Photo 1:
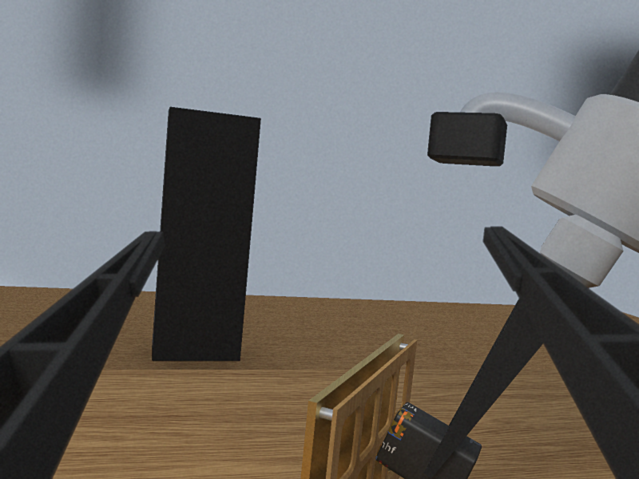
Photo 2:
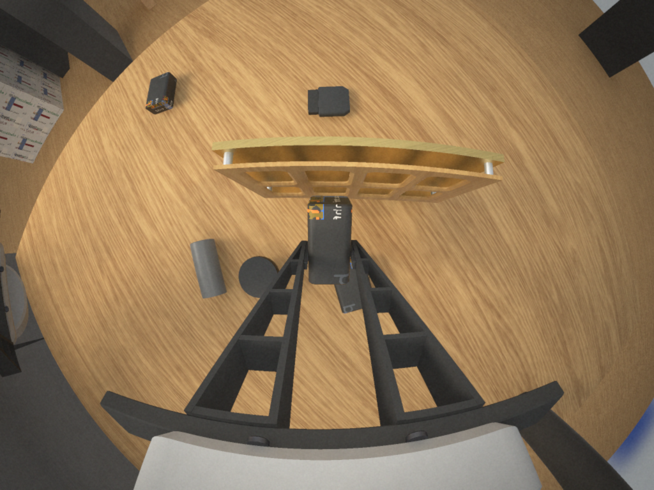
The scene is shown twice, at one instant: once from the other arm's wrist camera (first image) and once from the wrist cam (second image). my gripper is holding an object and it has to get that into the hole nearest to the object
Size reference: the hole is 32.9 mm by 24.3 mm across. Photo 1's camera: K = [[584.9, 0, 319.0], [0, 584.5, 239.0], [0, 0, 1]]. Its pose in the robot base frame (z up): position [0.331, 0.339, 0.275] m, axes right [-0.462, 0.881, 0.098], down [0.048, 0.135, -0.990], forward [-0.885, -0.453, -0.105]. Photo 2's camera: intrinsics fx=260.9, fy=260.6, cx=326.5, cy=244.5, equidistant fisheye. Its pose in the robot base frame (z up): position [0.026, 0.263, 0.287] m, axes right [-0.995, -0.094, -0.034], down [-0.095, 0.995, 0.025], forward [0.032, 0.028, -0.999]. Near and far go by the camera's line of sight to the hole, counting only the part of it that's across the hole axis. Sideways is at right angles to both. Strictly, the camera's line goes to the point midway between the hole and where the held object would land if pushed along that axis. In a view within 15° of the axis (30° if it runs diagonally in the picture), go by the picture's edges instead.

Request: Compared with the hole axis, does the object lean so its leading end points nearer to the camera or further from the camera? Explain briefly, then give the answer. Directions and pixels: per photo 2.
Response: If it were straight, the object would be seen about 82° from end-on
It's seen about 99° from end-on
Its rear end leans 99 - 82 = 17° further from the camera, so its leading end points nearer to the camera
=> nearer

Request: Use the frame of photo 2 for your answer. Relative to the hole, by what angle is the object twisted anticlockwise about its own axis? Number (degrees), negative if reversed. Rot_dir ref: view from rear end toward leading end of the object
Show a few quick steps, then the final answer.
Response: Across its leading end, its midline runs from (310, 199) to (348, 199)
Matched to the hole, that would run from (310, 199) to (349, 200)
So it's rolled about 2° clockwise
=> -2

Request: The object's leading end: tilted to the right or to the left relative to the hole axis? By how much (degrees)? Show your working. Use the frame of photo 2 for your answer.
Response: Leading end at (329, 199)
30 mm back along its center line: (329, 249)
If it were straight, that would be at (328, 252)
The difference has a component of 0.6 px to the right
At about 1.73 px/mm, that's 0.6 / 1.73 = 0.3 mm
Its rear end leans asin(0.3 / 30) = 1° that way, so its leading end points to the left
=> left, 1 degree

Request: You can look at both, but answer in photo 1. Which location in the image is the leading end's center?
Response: (390, 430)

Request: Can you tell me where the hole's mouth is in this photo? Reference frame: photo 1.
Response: (370, 423)

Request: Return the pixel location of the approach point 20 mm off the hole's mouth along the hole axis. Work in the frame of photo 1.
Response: (405, 433)

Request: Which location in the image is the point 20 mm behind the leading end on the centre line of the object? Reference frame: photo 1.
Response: (423, 449)

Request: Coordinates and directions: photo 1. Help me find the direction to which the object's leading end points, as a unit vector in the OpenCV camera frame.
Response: [-0.84, -0.42, 0.34]

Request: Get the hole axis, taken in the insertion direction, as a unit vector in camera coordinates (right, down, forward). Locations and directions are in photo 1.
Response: [-0.91, -0.13, 0.39]

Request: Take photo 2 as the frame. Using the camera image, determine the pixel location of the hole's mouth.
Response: (327, 178)

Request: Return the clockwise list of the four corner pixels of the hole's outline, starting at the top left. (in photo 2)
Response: (302, 171), (350, 172), (347, 185), (309, 184)

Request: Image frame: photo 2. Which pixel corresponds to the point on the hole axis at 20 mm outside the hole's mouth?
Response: (326, 213)

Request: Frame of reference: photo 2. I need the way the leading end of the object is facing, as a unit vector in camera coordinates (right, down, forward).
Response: [0.01, -0.94, -0.33]

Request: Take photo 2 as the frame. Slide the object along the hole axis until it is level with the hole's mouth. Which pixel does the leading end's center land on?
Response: (330, 179)

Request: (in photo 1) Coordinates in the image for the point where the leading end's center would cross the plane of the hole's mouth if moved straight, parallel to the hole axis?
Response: (370, 424)

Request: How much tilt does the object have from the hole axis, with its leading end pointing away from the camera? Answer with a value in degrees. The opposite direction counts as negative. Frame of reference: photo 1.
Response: -7

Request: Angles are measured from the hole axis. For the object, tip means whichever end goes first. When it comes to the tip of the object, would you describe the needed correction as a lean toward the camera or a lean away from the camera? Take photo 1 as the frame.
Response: Away
